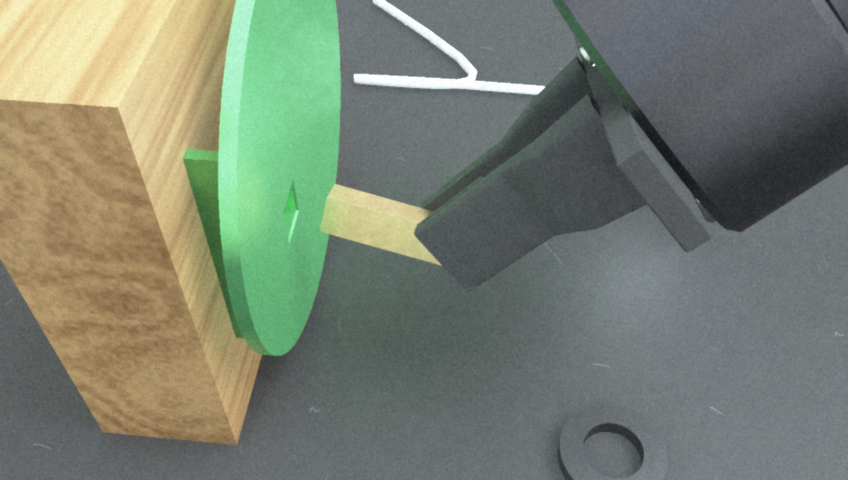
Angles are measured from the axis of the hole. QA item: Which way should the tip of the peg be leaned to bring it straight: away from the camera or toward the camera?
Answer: The tip should be leaned 4° away from the camera.
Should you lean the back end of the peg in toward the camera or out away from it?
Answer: toward
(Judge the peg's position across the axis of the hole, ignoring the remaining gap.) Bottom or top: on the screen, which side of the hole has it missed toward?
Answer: top
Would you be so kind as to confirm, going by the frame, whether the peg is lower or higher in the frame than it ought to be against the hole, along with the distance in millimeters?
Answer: Higher, 2 mm
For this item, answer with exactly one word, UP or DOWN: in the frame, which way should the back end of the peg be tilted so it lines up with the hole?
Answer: UP
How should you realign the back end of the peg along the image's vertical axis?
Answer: Tilt it up
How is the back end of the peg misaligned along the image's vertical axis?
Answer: Tilted down
